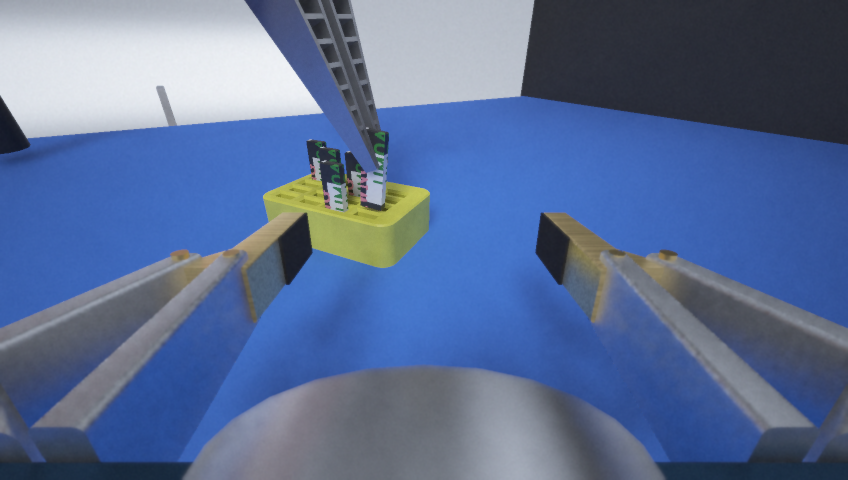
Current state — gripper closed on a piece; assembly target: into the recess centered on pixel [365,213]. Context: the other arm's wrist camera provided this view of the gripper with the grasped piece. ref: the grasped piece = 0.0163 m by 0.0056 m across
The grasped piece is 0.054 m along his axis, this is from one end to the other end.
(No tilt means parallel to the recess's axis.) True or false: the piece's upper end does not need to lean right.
true
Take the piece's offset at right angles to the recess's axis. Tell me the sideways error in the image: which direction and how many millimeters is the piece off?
Right, 5.2 mm
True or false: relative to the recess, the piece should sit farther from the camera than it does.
False
